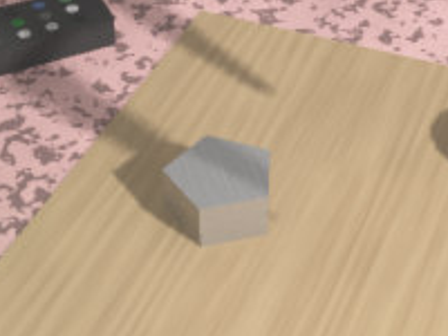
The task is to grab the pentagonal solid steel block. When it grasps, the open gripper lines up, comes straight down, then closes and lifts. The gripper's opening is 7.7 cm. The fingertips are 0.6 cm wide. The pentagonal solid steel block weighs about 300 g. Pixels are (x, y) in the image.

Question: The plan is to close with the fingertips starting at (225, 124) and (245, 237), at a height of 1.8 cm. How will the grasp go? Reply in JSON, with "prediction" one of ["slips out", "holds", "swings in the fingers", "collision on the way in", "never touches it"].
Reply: {"prediction": "holds"}
